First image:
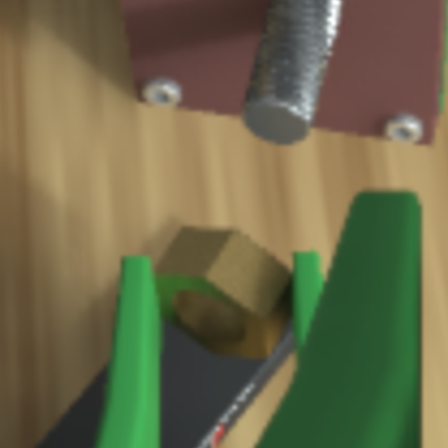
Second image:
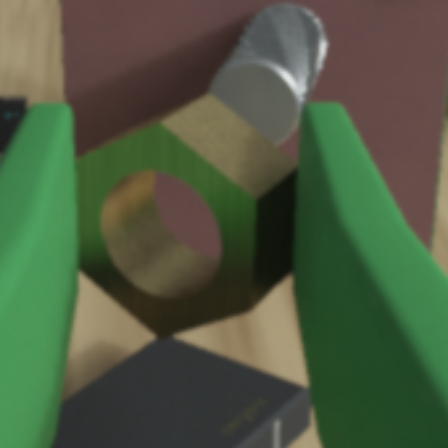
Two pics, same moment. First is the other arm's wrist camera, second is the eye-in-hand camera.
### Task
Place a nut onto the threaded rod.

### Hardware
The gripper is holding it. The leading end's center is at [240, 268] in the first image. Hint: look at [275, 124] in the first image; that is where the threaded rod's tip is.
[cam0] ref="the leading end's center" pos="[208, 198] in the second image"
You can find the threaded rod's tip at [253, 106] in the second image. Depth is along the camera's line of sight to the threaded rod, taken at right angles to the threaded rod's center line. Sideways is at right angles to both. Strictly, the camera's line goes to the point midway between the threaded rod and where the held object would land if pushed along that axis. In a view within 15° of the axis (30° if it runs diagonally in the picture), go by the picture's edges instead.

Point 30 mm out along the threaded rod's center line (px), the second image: [204, 205]
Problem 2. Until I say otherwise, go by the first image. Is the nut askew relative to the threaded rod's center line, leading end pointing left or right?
Right
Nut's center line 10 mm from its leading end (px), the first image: [209, 316]
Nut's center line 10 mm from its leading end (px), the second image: [160, 234]
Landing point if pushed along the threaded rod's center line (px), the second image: [255, 105]
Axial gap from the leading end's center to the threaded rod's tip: 28.6 mm
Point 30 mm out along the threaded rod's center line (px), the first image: [237, 276]
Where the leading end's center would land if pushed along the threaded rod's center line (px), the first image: [276, 123]
